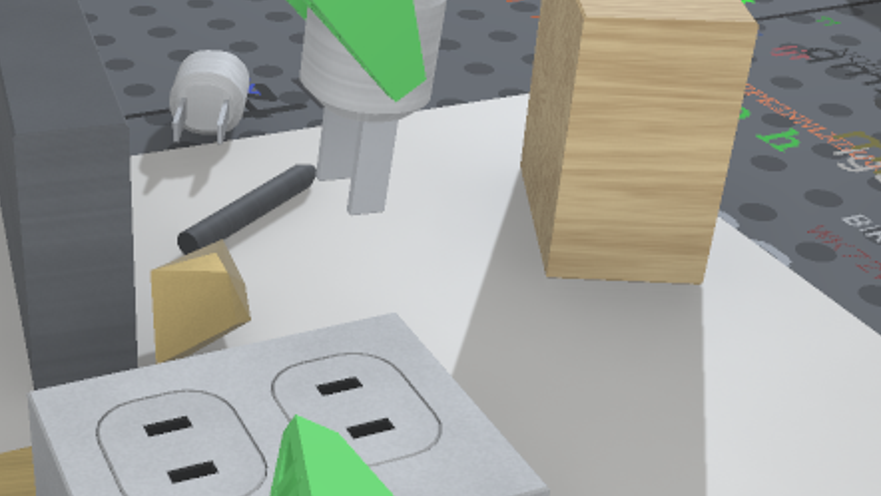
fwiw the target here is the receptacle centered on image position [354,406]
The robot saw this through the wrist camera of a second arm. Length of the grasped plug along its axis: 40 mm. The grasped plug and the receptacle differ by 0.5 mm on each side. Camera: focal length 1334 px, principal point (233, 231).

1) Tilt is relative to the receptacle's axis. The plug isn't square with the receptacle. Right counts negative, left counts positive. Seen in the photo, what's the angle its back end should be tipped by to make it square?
4°
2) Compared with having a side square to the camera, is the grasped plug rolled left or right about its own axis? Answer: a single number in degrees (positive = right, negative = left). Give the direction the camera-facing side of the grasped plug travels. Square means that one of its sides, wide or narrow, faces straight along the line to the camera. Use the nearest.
29
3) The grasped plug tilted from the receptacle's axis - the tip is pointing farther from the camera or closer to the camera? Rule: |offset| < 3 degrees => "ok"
ok
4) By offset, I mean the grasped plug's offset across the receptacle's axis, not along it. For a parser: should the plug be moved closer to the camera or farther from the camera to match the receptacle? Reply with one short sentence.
It should be moved closer to the camera.
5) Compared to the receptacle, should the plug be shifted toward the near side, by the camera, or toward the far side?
Toward the near side, 13.5 mm.
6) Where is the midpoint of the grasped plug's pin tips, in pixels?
(348, 195)
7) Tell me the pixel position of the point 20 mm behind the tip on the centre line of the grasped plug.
(364, 87)
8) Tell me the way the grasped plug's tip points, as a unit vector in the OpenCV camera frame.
[-0.08, 0.87, 0.48]
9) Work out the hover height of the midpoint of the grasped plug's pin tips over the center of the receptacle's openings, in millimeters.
34.7 mm
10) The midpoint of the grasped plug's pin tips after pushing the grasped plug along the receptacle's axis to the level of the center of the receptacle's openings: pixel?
(339, 360)
